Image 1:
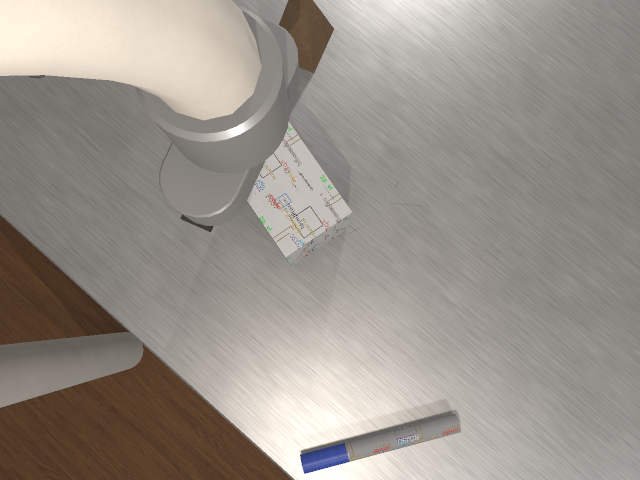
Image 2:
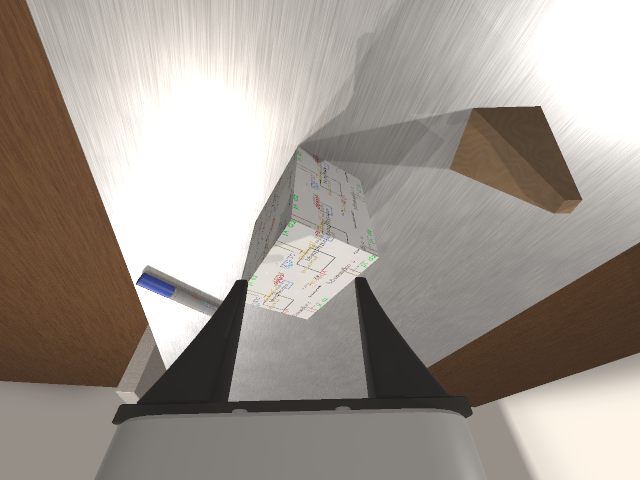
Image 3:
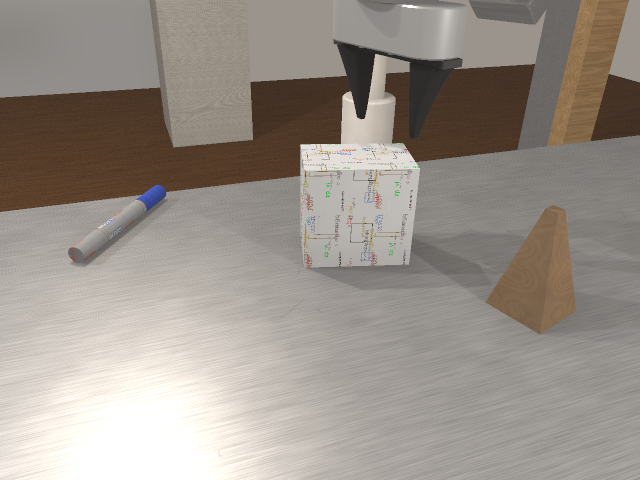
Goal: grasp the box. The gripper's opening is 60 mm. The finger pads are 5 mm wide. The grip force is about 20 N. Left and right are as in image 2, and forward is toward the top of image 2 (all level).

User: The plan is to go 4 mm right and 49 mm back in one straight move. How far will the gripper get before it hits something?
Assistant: All the way
